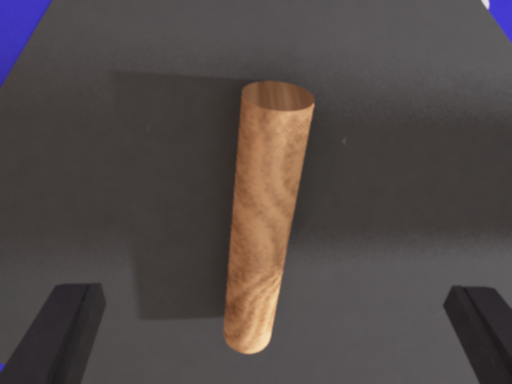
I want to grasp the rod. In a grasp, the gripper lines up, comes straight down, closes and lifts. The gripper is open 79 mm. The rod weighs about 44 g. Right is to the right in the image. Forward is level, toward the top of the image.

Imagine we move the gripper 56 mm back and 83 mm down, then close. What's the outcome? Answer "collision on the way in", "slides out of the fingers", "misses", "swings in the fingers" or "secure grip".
secure grip

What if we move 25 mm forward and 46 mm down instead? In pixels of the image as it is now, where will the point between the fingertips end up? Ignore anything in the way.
[270, 106]

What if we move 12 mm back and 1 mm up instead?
[277, 327]
